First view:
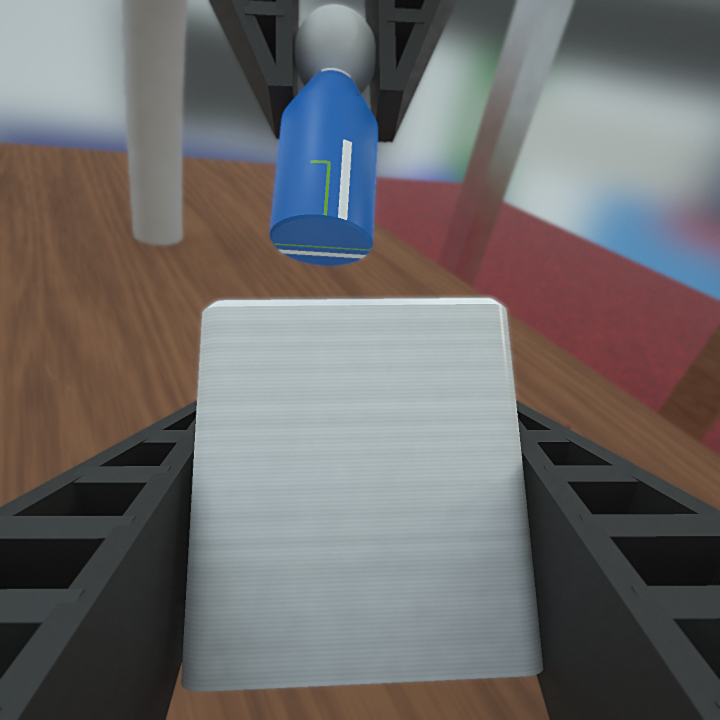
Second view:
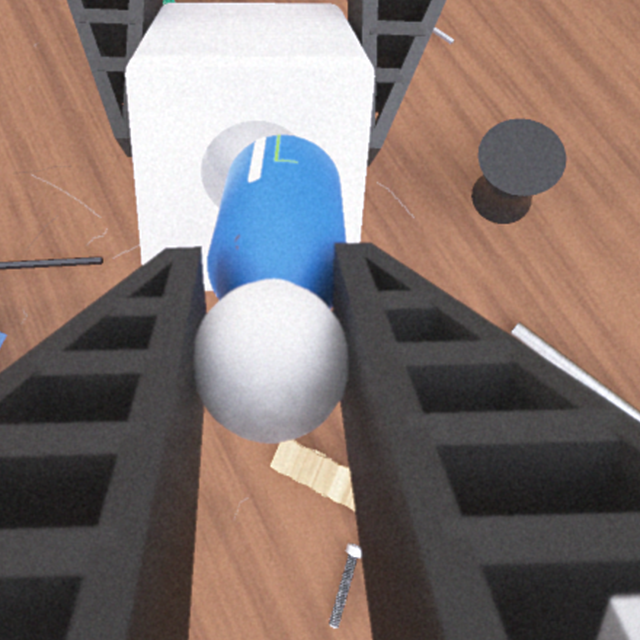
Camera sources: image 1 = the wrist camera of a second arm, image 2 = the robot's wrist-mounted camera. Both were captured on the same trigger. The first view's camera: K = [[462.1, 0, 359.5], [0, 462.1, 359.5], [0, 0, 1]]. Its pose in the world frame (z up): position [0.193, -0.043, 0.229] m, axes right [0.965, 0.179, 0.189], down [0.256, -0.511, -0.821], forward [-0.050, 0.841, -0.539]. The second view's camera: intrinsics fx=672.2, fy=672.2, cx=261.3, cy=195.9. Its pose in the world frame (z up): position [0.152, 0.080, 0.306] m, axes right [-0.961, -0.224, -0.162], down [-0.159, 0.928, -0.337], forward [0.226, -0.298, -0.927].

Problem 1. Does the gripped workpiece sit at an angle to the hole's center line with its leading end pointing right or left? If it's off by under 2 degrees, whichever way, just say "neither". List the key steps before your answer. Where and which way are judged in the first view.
Leading end at [321, 244]
50 mm back along its center line: [337, 37]
If it were straight, that would be at [320, 36]
The difference has a component of 17.0 px right
At about 4.56 px/mm, that's 17.0 / 4.56 = 3.7 mm
Its back end leans asin(3.7 / 50) = 4° that way, so its leading end points left
Answer: left
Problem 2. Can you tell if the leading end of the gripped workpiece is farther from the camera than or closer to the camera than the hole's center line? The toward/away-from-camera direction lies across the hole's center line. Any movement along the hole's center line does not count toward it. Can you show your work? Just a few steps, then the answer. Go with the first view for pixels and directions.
The first view: leading end at [321, 244], hole at [346, 338]
The second view: leading end at [283, 186], hole at [256, 172]
Let g be the gap along the axis, d the offset away from the first view's camera, and s the offset to the right in the first view
s ≈ -4.7 mm
In the first view it looks 18.4 mm out along the axis: 0.96 g - 0.28 d - 0.01 s = 18.4
In the second view it looks 2.5 mm out along the axis: 0.43 g + 0.9 d - 0.01 s = 2.5
Solving: g = 17.5 mm, d = -5.6 mm
Answer: closer
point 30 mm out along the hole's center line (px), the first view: [344, 203]
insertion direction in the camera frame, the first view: [0.03, 0.97, -0.23]
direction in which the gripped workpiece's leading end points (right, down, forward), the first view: [-0.05, 0.97, -0.23]
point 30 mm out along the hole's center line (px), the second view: [257, 251]
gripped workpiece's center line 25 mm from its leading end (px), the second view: [277, 265]
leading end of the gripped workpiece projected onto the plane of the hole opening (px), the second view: [280, 147]
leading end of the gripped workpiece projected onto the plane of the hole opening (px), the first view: [321, 330]
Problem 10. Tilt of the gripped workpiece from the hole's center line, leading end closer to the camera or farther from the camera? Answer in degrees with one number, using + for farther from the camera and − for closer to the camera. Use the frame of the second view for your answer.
0
